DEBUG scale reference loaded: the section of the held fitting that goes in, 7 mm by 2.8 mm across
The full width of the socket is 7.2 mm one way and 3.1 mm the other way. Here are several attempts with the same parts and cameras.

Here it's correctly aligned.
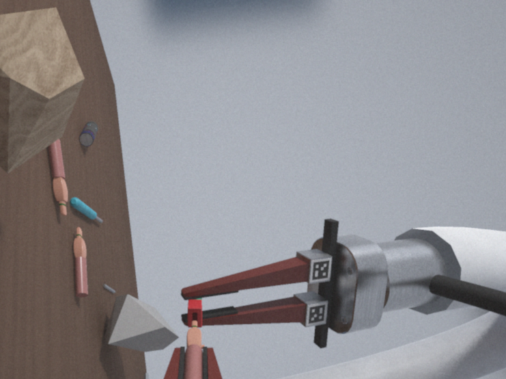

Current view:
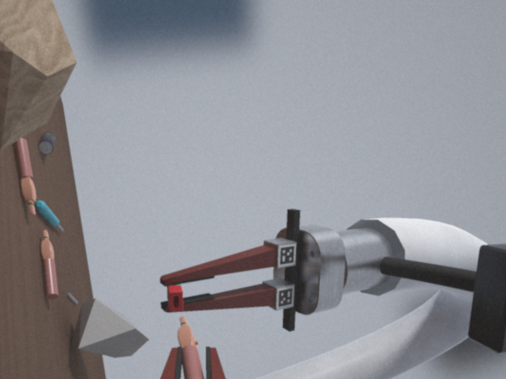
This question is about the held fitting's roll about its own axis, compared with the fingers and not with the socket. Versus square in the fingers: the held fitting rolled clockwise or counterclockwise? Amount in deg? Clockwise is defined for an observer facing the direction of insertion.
17° counterclockwise
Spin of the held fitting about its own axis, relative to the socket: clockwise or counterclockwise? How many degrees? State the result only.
18° counterclockwise
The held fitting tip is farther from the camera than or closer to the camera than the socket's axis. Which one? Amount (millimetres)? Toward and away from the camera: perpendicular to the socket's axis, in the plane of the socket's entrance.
4.0 mm farther
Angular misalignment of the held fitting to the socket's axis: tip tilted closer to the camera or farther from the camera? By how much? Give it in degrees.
10° closer
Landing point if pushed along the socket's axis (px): x=180, y=307

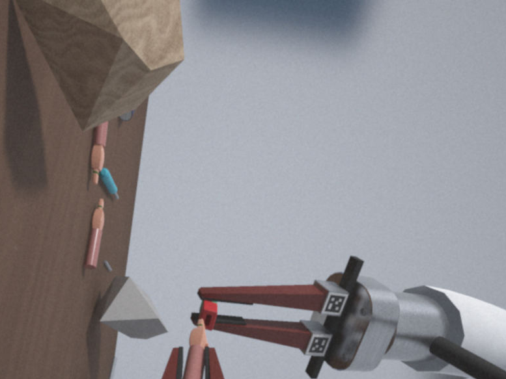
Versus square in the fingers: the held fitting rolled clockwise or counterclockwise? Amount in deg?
11° counterclockwise
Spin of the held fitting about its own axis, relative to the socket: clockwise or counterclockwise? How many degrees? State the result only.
26° counterclockwise
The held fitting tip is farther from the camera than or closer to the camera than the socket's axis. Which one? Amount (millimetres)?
1.0 mm closer
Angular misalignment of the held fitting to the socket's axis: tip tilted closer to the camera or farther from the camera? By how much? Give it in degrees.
3° closer
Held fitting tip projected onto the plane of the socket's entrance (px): x=202, y=318

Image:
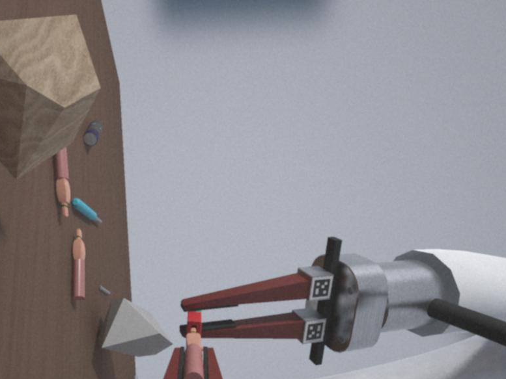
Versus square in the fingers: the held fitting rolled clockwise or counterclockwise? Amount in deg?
0°
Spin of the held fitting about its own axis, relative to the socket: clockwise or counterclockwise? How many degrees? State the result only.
3° counterclockwise
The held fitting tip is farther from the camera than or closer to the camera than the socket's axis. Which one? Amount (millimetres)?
1.4 mm closer
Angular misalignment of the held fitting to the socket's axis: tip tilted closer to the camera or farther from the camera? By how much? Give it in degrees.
10° farther
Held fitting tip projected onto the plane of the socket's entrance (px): x=193, y=328

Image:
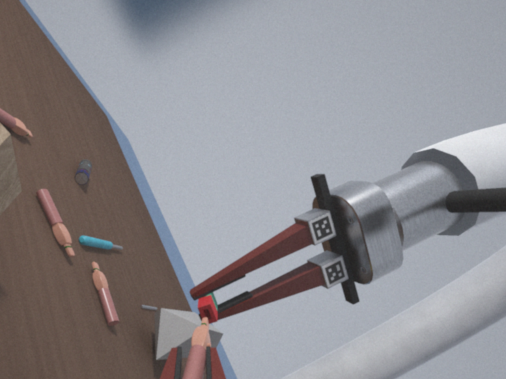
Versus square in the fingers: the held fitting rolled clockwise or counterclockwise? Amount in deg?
11° counterclockwise
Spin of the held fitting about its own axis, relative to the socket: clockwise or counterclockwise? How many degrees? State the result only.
10° clockwise
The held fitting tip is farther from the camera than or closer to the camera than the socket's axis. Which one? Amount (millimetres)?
1.3 mm closer
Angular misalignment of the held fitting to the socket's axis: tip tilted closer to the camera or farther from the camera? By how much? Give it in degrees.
4° closer
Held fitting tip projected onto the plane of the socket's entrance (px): x=206, y=312
